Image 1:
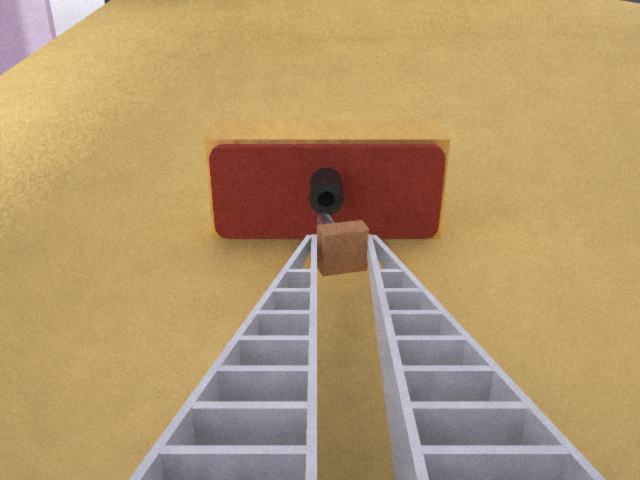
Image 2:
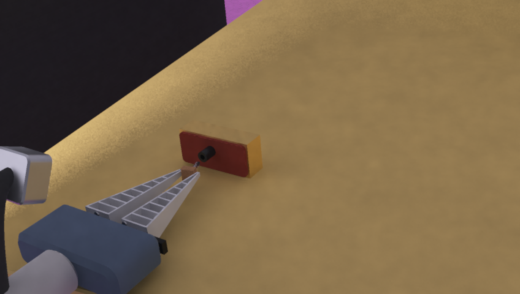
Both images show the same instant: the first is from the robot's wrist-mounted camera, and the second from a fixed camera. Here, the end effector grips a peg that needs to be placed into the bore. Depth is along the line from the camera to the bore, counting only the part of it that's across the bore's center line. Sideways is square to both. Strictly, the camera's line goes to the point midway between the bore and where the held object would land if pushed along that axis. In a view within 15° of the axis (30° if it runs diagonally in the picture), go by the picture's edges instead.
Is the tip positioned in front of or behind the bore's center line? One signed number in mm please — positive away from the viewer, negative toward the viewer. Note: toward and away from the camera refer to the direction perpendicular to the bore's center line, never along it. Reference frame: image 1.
4

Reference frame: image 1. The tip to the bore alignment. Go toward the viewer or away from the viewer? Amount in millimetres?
Toward, 4 mm

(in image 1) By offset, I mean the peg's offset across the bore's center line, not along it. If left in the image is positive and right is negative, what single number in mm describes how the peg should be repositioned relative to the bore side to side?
-2 mm

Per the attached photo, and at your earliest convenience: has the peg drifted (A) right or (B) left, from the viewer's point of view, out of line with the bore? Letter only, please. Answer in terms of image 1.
B
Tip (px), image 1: [321, 216]
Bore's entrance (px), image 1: [326, 199]
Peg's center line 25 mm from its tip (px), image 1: [342, 248]
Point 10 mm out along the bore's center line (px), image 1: [326, 211]
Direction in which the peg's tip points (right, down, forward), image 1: [-0.25, -0.43, 0.87]
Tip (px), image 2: [198, 162]
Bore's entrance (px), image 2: [202, 157]
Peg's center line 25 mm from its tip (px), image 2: [189, 174]
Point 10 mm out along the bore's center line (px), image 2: [196, 161]
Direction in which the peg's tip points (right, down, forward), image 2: [0.31, -0.45, 0.84]
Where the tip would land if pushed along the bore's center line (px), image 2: [201, 160]
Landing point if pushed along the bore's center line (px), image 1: [321, 210]

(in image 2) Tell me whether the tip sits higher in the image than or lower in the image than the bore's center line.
Lower

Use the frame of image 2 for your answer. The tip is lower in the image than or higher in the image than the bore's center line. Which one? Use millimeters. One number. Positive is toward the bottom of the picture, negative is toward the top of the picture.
2

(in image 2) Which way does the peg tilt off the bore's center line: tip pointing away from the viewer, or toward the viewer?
Away

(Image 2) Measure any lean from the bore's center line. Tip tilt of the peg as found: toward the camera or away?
As found, the tip is tilted 12° away from the camera.
